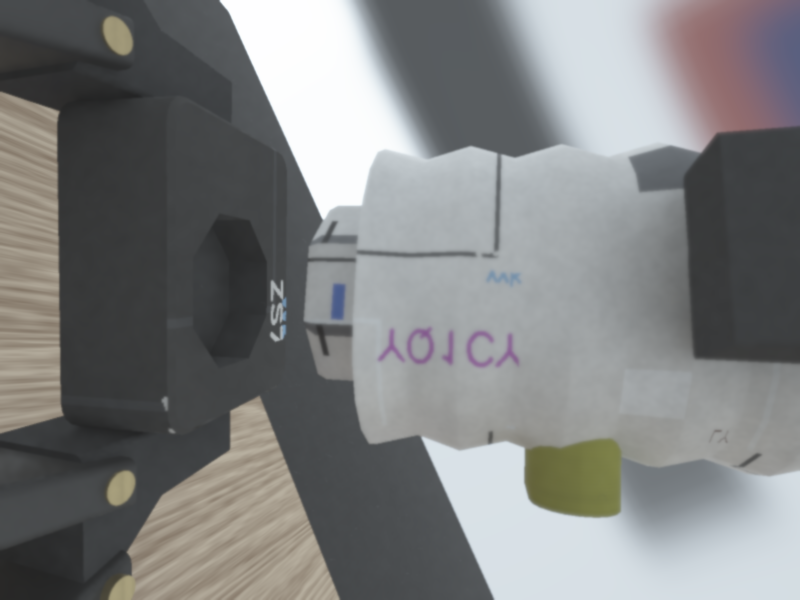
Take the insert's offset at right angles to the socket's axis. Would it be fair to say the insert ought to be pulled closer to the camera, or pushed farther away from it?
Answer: pushed
